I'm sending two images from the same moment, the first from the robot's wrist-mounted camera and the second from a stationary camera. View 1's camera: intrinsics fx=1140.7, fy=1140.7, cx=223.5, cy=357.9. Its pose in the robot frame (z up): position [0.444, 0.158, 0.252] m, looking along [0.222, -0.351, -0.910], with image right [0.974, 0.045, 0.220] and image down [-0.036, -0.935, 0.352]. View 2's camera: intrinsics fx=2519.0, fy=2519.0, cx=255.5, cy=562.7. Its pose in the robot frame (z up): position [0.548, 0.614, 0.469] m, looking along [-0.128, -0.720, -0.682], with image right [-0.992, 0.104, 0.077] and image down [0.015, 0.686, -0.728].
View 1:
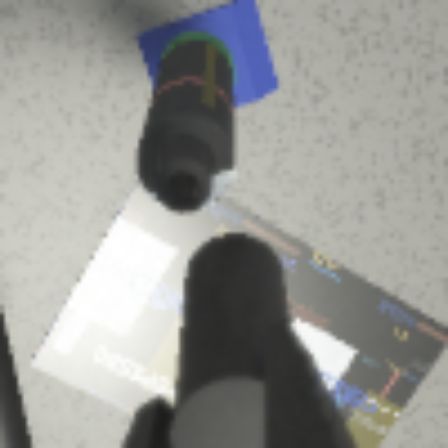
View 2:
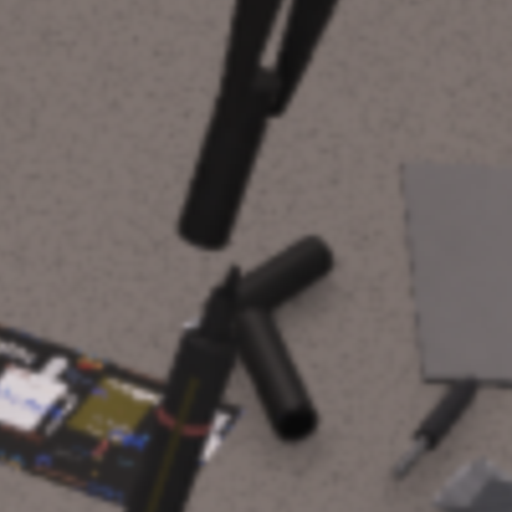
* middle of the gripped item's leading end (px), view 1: (234, 279)
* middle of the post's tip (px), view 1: (181, 203)
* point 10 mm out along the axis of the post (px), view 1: (178, 227)
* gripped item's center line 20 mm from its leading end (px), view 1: (236, 339)
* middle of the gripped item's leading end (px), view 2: (202, 235)
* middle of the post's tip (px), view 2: (235, 267)
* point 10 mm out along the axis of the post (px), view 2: (247, 232)
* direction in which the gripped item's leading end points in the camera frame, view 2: [-0.28, 0.76, 0.58]
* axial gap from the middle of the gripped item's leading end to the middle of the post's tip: 1.1 mm
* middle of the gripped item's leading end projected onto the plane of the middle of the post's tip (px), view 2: (201, 239)
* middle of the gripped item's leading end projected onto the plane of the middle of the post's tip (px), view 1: (234, 276)
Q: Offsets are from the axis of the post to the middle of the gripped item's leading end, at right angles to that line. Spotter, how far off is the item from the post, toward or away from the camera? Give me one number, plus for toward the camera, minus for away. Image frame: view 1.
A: -10.1 mm
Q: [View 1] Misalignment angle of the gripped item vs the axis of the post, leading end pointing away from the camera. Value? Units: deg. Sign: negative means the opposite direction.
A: 0.1
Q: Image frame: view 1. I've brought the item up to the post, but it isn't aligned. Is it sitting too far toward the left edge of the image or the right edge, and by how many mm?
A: The right edge, 7.6 mm
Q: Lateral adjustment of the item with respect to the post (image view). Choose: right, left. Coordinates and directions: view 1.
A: Left
